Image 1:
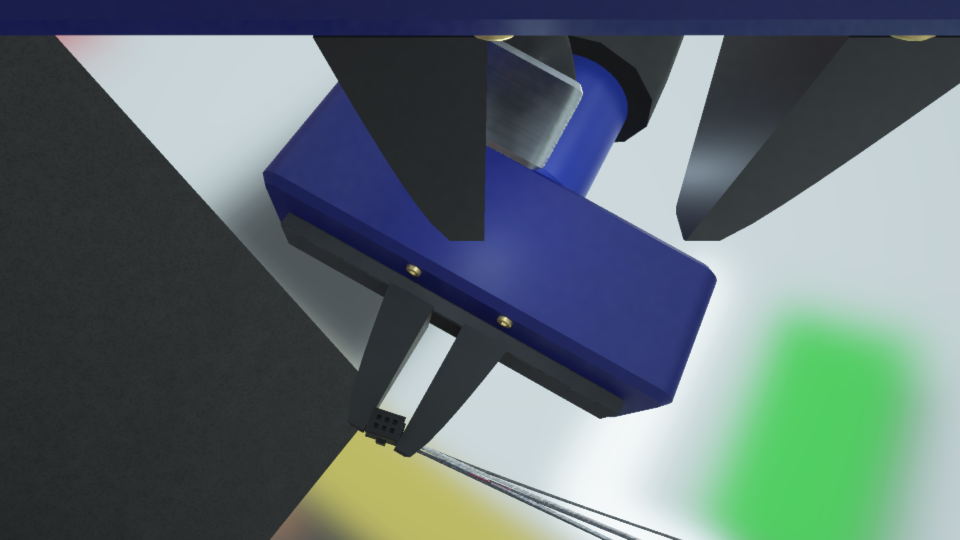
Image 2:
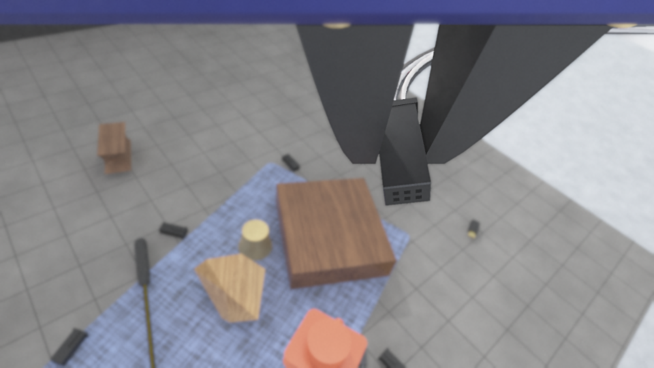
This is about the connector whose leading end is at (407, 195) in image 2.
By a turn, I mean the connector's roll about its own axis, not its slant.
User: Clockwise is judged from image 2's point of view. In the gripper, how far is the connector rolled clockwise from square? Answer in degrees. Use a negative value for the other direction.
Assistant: -11
